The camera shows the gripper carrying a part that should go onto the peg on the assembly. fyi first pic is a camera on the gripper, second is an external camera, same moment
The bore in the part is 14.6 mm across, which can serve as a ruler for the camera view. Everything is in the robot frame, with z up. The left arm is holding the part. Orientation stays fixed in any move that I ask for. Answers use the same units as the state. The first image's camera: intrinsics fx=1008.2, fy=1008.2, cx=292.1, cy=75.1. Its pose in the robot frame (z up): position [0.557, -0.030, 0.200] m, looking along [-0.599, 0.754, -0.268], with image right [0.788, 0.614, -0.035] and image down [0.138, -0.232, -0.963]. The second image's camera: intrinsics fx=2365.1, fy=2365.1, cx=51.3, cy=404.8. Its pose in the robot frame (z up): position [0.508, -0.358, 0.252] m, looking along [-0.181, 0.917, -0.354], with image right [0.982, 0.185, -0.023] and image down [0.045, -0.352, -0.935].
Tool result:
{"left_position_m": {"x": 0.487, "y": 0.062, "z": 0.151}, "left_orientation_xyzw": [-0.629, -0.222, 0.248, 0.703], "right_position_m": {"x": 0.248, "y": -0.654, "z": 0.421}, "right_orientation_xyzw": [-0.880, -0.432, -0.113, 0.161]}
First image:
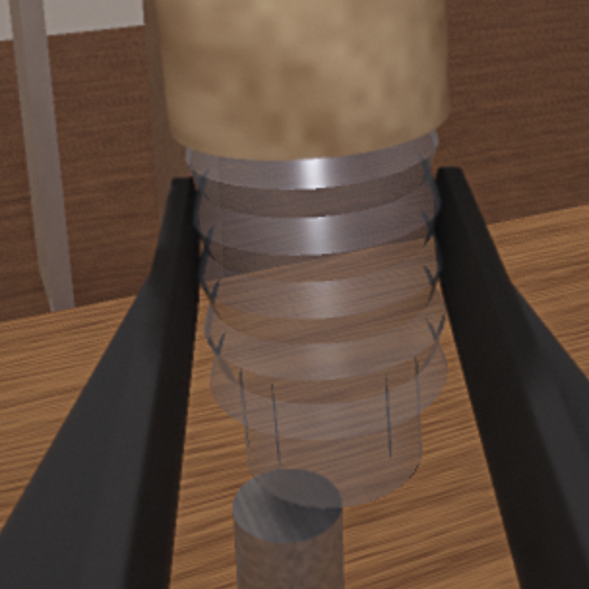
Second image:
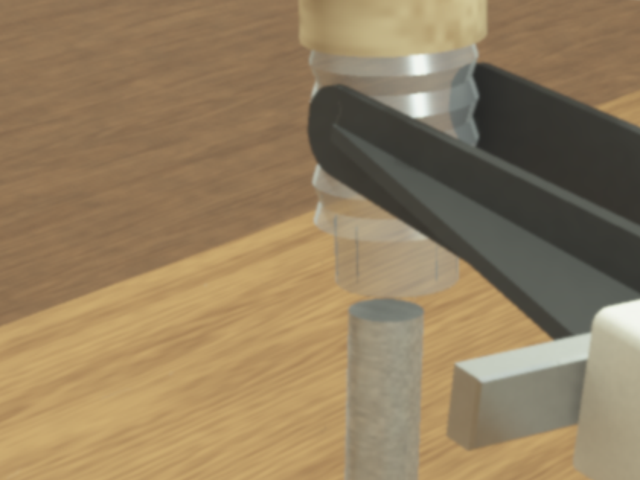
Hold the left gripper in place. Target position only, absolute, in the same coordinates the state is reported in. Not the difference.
{"x": 0.487, "y": 0.062, "z": 0.151}
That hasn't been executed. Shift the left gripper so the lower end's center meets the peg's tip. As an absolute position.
{"x": 0.486, "y": 0.054, "z": 0.148}
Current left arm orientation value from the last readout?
[-0.629, -0.222, 0.248, 0.703]
